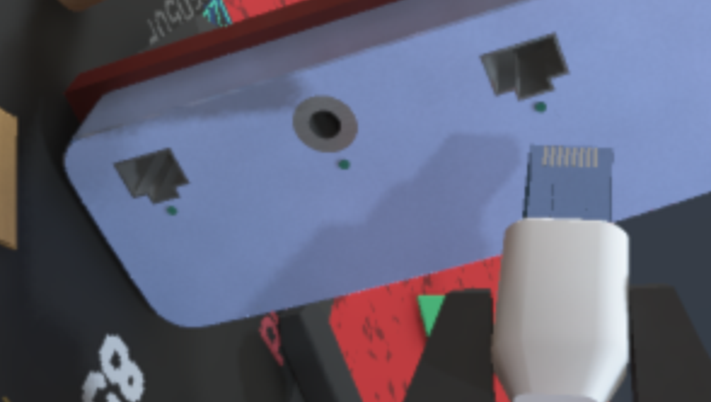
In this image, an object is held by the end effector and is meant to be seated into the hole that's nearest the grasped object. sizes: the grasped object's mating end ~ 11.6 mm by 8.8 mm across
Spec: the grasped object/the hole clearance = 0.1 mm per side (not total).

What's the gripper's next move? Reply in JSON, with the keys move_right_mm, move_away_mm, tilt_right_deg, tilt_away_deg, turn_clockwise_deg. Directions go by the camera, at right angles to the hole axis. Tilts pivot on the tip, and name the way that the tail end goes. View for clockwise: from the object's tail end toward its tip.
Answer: {"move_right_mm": -5.3, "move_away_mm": -3.1, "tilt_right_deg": 9, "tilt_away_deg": -15, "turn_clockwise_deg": -17}
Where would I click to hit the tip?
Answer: (571, 160)
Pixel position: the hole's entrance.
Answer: (524, 64)
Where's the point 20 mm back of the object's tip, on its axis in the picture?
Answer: (564, 275)
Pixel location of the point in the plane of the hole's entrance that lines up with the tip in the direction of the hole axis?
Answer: (558, 77)
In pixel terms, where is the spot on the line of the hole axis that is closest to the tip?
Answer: (531, 146)
